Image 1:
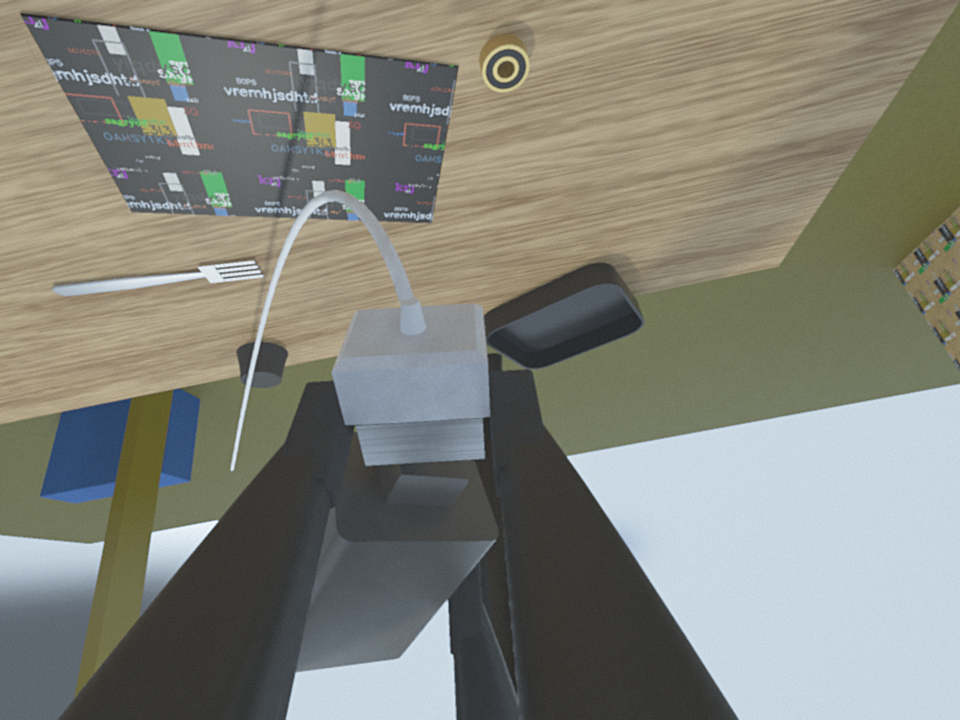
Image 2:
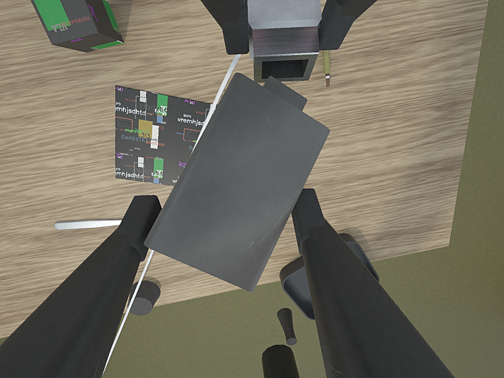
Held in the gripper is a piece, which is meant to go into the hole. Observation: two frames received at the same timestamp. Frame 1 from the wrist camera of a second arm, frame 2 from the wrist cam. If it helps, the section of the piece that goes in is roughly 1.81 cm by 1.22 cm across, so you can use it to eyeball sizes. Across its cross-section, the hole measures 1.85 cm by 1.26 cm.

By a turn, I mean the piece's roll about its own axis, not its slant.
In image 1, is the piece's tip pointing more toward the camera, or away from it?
toward
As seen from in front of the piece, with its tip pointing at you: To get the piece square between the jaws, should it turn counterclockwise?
no
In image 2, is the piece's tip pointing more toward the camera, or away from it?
away
